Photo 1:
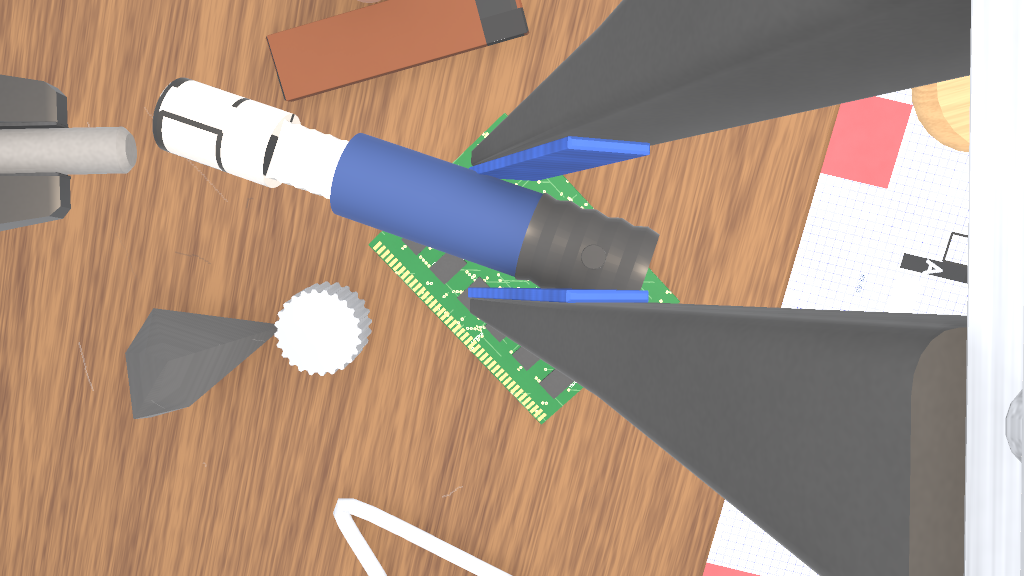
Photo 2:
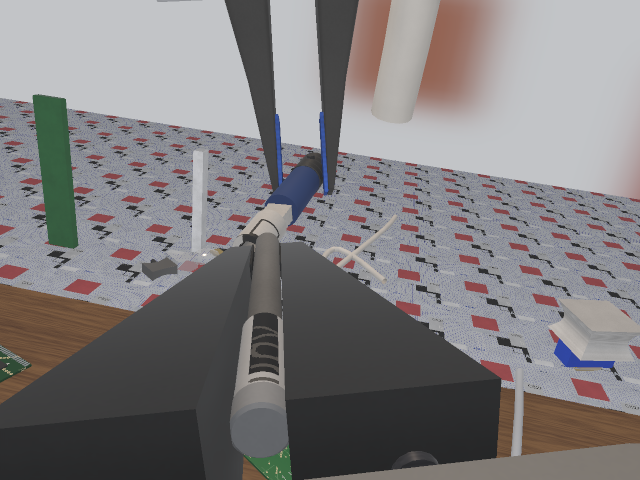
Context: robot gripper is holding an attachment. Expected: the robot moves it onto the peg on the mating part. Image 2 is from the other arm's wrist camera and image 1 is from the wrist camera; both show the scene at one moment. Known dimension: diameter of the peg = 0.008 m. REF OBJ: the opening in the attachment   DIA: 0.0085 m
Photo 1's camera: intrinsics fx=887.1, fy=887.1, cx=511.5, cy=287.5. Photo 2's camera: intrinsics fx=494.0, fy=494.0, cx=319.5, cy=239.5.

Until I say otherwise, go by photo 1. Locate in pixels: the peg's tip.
(131, 149)
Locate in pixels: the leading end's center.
(174, 114)
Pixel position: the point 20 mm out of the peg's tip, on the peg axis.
(248, 147)
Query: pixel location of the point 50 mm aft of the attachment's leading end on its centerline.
(432, 202)
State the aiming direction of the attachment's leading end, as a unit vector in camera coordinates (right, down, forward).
[-0.94, -0.33, 0.12]
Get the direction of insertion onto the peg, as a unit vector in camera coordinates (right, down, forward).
[-1.00, 0.04, -0.08]
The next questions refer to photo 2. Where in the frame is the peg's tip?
(267, 242)
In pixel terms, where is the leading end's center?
(249, 251)
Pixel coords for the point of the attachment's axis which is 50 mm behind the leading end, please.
(292, 196)
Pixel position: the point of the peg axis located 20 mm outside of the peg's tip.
(268, 227)
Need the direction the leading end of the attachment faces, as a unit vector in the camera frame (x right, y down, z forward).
[-0.27, 0.48, -0.84]
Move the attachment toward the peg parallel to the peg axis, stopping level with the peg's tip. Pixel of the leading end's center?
(248, 257)
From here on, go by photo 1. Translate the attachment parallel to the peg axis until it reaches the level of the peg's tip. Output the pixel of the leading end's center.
(139, 114)
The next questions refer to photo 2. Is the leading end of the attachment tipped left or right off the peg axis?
left
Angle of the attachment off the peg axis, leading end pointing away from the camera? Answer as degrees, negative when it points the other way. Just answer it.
15.6
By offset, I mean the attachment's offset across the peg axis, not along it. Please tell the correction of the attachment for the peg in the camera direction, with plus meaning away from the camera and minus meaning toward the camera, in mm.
-6.0 mm
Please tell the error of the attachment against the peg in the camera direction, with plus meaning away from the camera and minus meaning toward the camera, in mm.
+6.0 mm
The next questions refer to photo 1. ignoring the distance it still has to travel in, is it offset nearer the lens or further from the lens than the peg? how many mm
further from the lens, 6.0 mm
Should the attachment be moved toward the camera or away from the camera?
toward the camera
